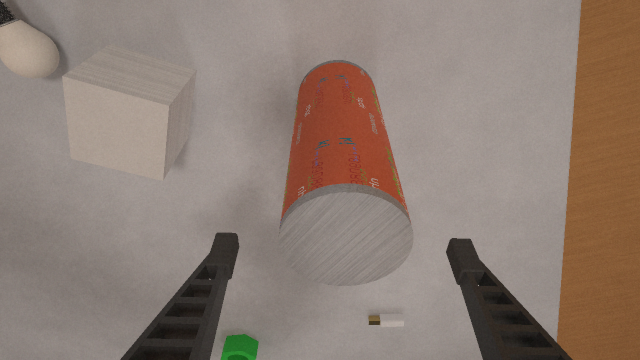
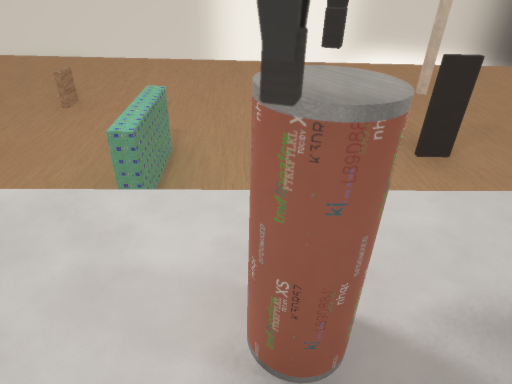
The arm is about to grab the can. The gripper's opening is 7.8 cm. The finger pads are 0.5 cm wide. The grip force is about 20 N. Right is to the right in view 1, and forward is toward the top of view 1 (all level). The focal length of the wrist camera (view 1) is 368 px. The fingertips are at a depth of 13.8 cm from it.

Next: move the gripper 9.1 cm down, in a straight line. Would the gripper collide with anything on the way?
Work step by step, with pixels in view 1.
Path of the gripper's tip: [343, 242] to [336, 124]
Height above the table: 13.9 cm to 4.8 cm
Nothing is in the way.
Answer: No.
